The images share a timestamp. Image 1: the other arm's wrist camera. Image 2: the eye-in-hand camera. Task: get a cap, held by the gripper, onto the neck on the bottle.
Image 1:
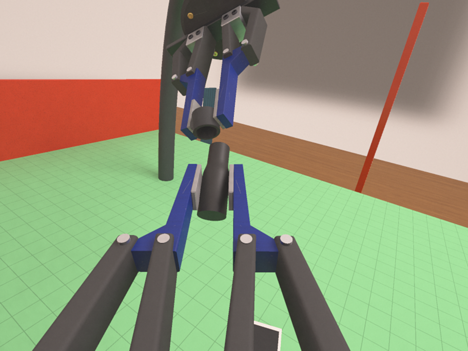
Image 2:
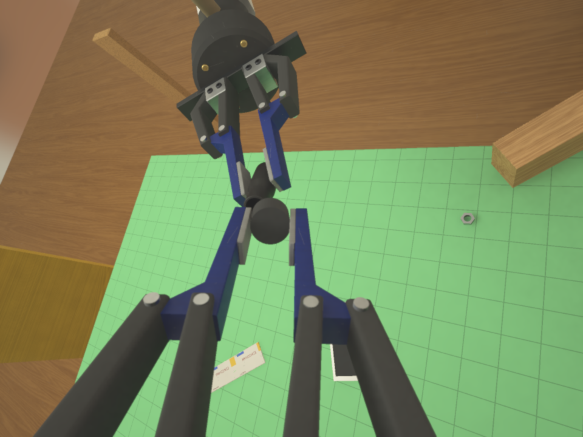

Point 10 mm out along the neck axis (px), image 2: (252, 216)
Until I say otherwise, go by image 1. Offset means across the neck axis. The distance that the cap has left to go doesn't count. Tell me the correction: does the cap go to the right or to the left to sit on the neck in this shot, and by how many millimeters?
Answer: To the right, 9 millimeters
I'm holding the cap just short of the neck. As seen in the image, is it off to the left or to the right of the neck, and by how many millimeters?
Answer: To the left, 9 mm
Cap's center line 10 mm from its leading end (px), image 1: (205, 119)
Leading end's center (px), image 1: (206, 132)
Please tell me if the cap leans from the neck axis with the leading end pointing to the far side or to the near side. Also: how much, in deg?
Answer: Far side, 3°
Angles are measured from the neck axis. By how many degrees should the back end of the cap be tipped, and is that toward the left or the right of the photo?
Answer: 12°, toward the right.
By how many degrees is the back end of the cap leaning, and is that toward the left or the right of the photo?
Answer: 12°, toward the left.
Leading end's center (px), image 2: (270, 215)
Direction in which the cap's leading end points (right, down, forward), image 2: [-0.06, -0.36, 0.93]
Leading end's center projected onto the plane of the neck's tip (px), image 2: (273, 202)
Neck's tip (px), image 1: (219, 147)
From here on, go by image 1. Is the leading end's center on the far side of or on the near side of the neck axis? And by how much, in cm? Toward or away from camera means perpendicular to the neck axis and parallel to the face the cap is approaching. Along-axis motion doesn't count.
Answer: Far side, 0.4 cm
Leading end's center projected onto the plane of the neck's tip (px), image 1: (204, 148)
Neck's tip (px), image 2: (255, 206)
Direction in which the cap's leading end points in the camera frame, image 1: [0.12, 0.91, -0.41]
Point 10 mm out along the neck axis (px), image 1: (221, 134)
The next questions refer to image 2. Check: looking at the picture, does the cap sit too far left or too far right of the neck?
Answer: Too far right
